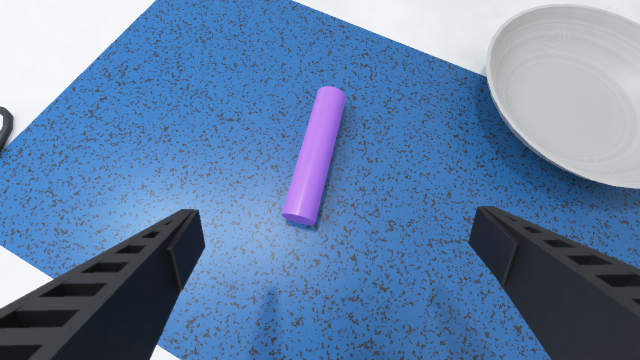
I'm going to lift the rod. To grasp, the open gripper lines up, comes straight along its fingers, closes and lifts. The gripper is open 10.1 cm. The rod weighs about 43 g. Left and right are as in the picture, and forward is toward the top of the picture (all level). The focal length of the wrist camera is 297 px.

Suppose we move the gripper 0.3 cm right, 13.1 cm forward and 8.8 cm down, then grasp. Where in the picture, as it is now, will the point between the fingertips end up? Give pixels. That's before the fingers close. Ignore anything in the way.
(329, 89)

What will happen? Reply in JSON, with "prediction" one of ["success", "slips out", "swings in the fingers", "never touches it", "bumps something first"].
{"prediction": "success"}
